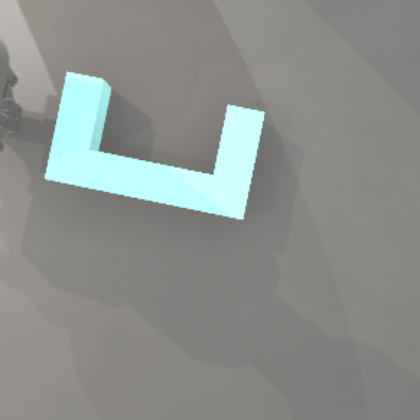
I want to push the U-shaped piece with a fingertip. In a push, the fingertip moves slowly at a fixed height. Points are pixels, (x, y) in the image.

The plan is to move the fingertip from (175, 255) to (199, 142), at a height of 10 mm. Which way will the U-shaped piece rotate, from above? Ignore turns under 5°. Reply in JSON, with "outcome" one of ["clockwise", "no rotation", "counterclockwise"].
{"outcome": "counterclockwise"}
